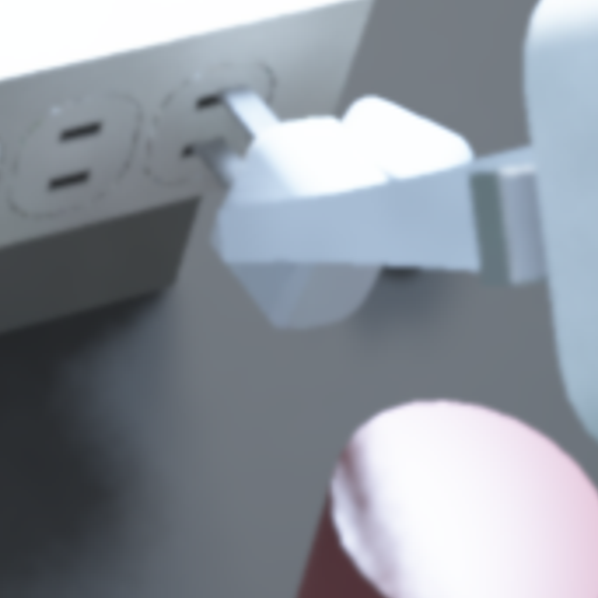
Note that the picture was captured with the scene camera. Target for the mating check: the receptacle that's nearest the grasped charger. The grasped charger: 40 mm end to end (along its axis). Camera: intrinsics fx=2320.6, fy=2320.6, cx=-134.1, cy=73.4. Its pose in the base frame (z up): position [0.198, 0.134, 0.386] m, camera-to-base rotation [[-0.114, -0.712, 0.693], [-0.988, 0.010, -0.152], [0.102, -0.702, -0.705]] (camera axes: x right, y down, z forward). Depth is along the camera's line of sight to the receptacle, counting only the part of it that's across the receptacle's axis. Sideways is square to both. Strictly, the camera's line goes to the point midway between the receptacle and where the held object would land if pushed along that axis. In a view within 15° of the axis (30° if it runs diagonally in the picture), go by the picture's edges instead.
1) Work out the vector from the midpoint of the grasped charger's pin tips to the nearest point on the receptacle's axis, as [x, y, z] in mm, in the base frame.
[0.0, -0.2, -4.2]
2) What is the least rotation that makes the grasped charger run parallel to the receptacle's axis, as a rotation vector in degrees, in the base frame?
[1, -2, -3]
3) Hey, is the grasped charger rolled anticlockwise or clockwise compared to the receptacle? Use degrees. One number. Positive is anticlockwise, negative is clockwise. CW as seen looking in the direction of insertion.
-10
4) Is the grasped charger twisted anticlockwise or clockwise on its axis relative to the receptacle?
Clockwise
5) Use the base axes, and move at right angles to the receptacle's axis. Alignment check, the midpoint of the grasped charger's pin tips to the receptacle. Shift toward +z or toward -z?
-z
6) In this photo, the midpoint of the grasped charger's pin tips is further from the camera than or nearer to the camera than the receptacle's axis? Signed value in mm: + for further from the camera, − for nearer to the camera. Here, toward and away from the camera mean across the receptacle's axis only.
-3.6
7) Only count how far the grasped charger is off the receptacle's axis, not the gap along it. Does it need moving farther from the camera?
Yes.
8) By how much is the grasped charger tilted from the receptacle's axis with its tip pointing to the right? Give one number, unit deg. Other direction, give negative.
-4
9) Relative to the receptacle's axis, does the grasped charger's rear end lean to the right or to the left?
Right
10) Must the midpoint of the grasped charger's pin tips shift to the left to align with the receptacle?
Yes
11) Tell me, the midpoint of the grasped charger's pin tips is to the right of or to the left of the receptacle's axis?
Right
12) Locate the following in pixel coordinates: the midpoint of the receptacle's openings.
(208, 123)
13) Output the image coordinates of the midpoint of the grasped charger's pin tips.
(218, 115)
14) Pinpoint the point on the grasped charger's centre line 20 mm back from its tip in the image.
(279, 191)
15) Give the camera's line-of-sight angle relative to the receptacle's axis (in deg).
57
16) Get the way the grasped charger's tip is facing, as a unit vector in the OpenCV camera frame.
[-0.44, -0.64, 0.63]
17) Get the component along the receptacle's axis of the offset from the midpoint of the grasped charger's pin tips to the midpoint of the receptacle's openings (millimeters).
2.0
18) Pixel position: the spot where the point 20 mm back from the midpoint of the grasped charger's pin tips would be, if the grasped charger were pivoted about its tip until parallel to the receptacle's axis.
(273, 195)
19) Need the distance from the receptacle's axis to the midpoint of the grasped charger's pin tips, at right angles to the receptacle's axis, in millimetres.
4.2
